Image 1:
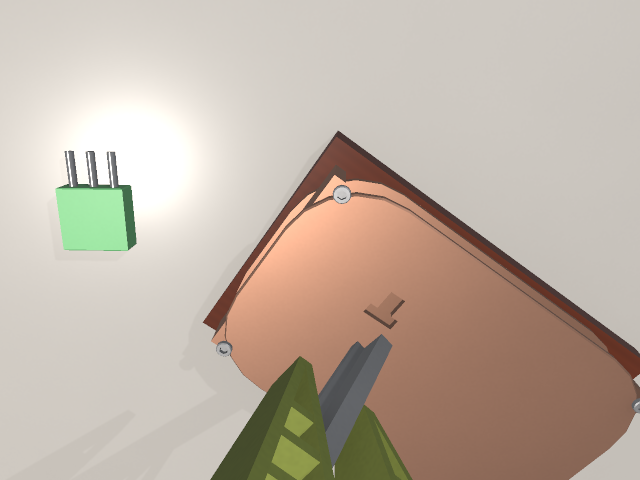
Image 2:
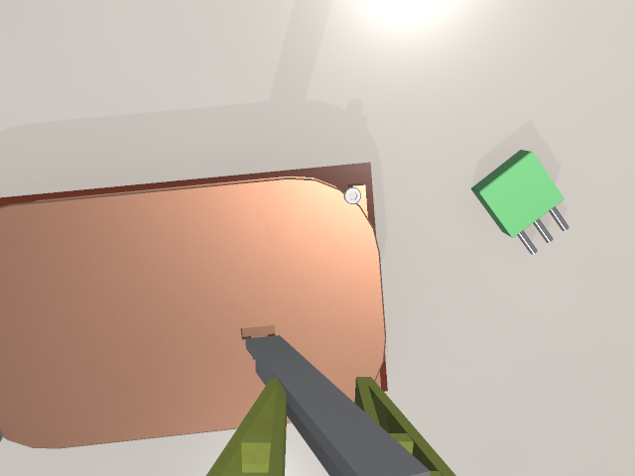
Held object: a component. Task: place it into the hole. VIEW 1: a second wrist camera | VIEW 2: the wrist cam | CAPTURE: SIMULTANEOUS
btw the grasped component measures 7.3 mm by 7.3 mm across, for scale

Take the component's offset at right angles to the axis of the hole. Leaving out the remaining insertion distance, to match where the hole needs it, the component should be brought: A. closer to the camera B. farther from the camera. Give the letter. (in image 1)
A

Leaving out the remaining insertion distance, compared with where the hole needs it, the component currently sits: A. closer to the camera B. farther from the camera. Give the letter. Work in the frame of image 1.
B

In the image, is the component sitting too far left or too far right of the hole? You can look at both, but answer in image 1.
Left

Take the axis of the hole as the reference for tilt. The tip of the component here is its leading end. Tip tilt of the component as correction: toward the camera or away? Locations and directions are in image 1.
As correction, the tip should be tilted 11° toward the camera.

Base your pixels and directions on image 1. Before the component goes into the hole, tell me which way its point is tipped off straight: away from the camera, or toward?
Away

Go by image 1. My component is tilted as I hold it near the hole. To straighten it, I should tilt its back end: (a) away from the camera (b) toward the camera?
a

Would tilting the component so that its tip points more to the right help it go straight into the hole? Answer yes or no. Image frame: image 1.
no

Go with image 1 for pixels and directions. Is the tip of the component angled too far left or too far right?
Too far right

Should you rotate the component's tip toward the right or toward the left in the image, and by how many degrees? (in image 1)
Toward the left, 16°

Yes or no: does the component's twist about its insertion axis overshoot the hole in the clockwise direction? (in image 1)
Yes
